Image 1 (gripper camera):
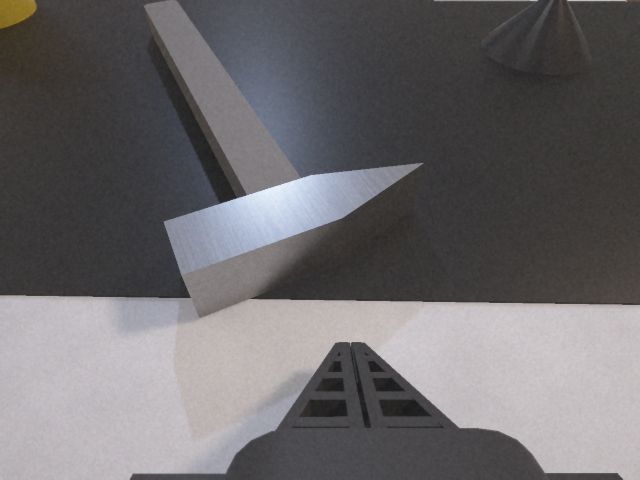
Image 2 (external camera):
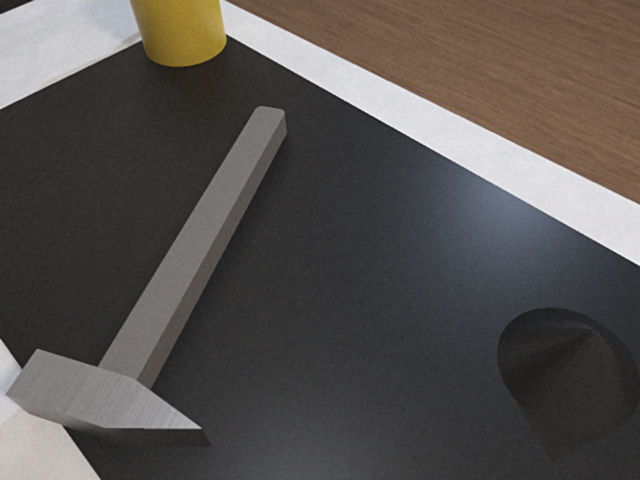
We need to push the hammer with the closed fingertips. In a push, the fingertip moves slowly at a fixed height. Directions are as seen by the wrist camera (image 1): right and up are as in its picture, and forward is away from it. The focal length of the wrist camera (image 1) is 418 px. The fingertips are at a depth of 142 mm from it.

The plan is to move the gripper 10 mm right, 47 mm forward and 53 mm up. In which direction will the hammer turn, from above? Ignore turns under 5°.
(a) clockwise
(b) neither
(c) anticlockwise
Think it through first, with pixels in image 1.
The push goes from [349, 351] to [364, 206].
In image 1, it goes mostly up.
The center of mass is at [272, 206]. Projected to the push's height, it's at [273, 211].
The push's line passes right of the center of mass.
Pushing up, right of the center of mass, turns it counterclockwise.
Answer: c
